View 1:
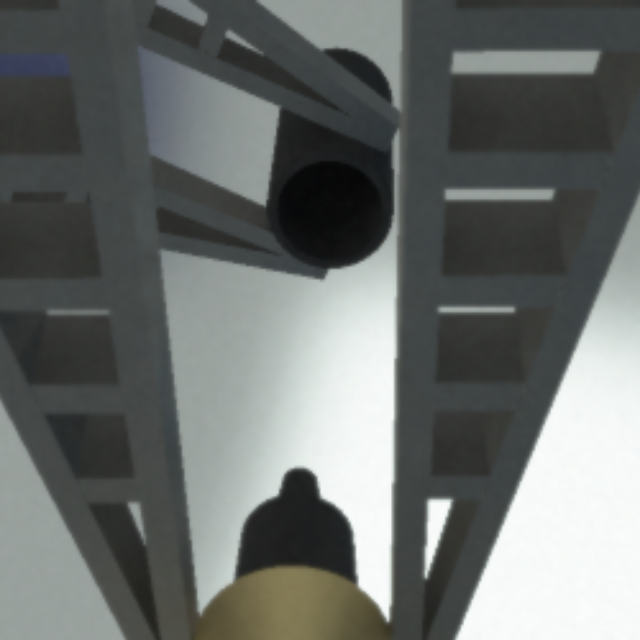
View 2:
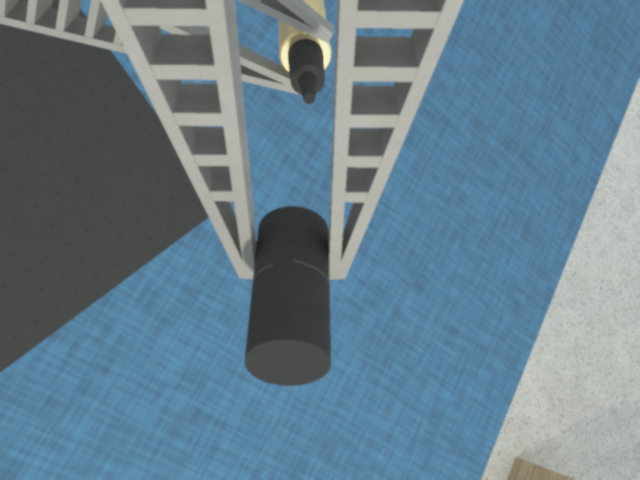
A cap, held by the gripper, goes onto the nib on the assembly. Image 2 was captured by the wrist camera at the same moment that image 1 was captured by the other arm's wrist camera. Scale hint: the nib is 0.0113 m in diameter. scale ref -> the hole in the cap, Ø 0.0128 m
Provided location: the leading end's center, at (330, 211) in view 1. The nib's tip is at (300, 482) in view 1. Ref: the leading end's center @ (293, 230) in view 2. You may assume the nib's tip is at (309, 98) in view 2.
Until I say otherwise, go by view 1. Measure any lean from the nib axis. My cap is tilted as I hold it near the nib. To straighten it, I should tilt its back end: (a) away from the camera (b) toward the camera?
a

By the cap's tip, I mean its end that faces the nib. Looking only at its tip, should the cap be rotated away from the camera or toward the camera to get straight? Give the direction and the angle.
Toward the camera, 3°

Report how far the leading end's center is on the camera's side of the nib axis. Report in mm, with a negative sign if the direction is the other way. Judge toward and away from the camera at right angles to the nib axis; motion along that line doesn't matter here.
5

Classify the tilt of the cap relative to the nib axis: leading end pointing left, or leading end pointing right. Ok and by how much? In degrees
left, 1°

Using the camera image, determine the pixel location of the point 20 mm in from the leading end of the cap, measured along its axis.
(334, 143)

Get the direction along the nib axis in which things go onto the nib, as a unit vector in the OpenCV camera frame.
[0.01, 0.61, -0.79]

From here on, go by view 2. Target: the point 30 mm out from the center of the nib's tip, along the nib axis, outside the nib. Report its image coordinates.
(315, 166)

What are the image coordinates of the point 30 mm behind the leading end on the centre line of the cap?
(288, 348)

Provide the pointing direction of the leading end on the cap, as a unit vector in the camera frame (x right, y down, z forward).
[0.00, -0.72, 0.69]

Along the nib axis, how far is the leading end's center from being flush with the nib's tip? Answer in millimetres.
52 mm

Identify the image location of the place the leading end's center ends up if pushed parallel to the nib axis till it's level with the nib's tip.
(288, 99)

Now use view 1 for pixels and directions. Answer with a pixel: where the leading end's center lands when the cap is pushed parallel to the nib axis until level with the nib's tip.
(327, 432)

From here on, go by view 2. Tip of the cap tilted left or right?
Right
